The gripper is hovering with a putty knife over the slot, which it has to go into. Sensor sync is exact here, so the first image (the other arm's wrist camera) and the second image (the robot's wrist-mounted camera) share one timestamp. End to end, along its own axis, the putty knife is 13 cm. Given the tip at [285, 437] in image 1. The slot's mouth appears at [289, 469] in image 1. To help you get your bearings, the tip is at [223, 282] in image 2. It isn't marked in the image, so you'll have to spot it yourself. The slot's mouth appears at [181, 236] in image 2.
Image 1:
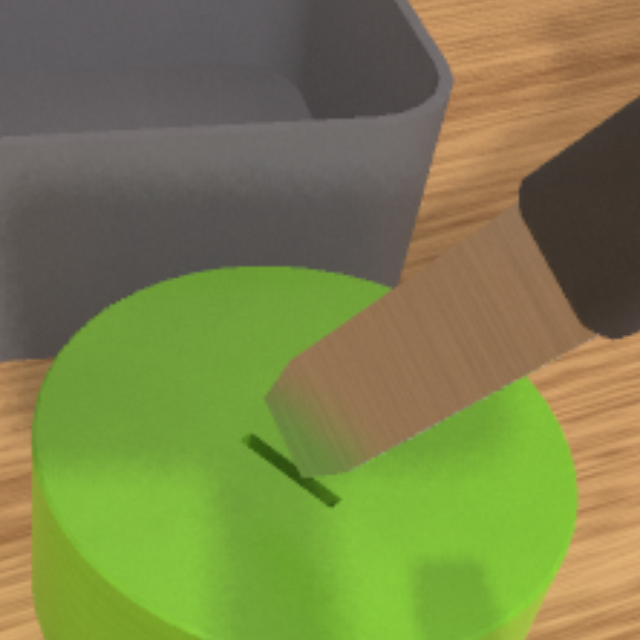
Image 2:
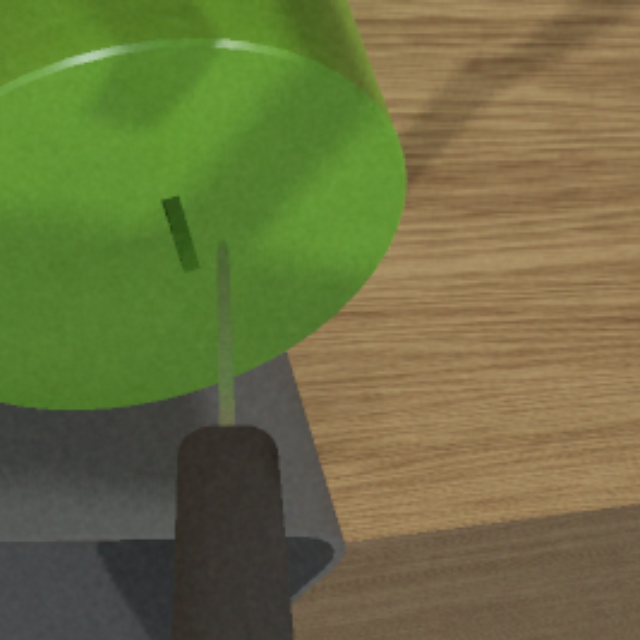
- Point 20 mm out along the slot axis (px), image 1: [312, 368]
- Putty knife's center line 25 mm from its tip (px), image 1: [407, 361]
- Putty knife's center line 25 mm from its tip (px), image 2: [225, 373]
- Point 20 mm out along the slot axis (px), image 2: [214, 354]
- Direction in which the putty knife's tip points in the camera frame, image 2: [-0.01, -0.65, 0.76]
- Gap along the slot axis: 9.8 mm
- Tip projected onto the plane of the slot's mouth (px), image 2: [207, 225]
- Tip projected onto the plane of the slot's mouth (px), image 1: [274, 484]

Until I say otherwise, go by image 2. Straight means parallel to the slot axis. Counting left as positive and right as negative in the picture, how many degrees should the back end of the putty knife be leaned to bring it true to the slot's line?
-7°

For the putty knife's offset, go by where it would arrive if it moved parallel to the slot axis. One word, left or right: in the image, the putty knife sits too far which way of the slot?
right

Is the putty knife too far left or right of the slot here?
right

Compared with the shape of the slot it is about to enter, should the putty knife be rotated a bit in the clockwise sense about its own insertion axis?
No

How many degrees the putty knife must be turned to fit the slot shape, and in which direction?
11° counterclockwise

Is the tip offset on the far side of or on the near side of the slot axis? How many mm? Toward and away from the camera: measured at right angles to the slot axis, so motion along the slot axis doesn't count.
0.5 mm to the near side

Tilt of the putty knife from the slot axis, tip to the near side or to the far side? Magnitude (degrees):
31° to the far side

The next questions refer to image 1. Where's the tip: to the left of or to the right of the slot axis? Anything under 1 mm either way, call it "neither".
Left

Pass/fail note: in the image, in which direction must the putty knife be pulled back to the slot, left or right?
Right
